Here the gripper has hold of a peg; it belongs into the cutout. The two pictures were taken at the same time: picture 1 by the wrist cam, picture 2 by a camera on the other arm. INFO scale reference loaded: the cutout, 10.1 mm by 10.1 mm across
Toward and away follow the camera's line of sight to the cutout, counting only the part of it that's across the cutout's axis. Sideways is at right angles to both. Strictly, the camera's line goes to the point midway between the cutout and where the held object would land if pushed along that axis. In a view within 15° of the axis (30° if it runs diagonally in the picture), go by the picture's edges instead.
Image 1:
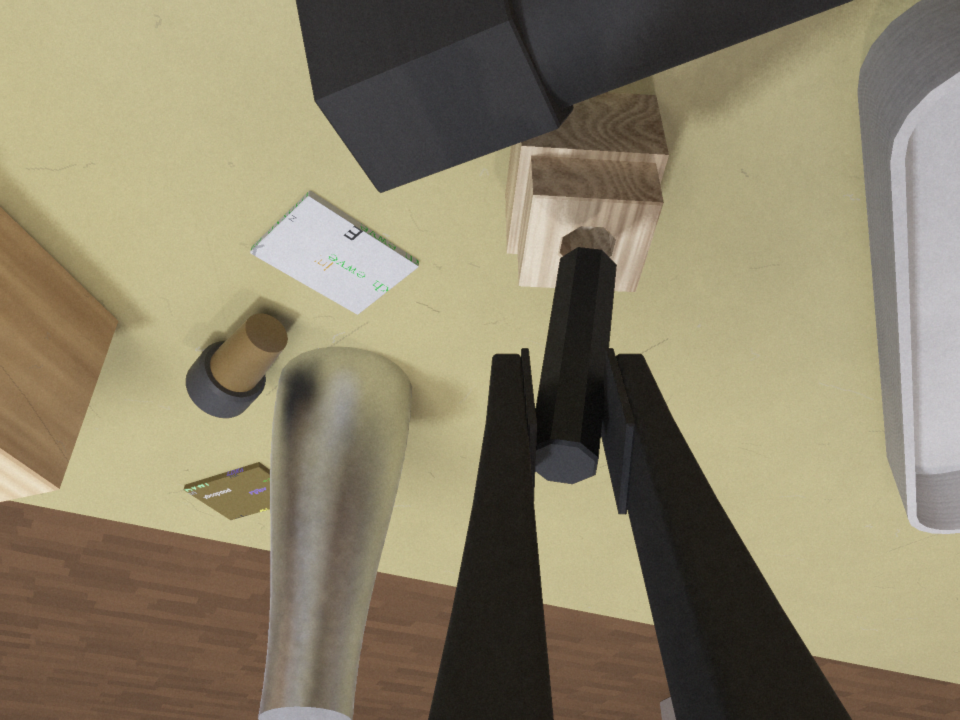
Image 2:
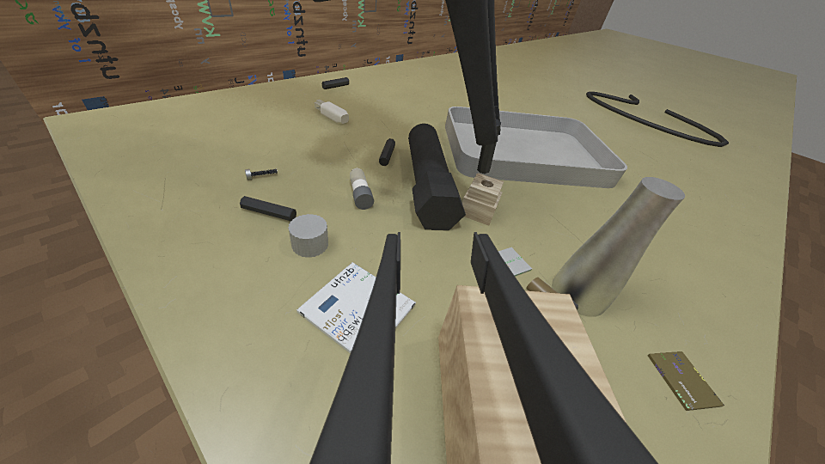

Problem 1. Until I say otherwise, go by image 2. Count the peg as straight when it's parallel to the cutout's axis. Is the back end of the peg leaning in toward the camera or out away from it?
toward
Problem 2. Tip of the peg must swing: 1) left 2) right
1
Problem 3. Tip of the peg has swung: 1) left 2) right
2
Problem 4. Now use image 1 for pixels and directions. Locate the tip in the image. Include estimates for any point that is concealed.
[587, 268]
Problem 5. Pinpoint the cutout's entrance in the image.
[587, 247]
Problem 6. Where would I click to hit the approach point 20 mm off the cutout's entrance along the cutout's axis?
[596, 328]
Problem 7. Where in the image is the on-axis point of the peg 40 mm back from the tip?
[564, 449]
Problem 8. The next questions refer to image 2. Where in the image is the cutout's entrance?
[487, 183]
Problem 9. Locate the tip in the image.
[483, 170]
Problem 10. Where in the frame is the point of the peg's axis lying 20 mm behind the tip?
[488, 149]
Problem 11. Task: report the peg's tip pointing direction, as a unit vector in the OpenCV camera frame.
[0.02, 0.64, 0.77]
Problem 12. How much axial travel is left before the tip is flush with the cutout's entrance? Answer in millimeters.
11.7 mm
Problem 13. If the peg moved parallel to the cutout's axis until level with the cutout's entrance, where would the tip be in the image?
[479, 182]
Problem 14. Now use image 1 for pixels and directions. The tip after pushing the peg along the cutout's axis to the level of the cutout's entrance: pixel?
[582, 222]
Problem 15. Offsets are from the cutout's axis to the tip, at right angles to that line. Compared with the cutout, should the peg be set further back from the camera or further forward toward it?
Further back
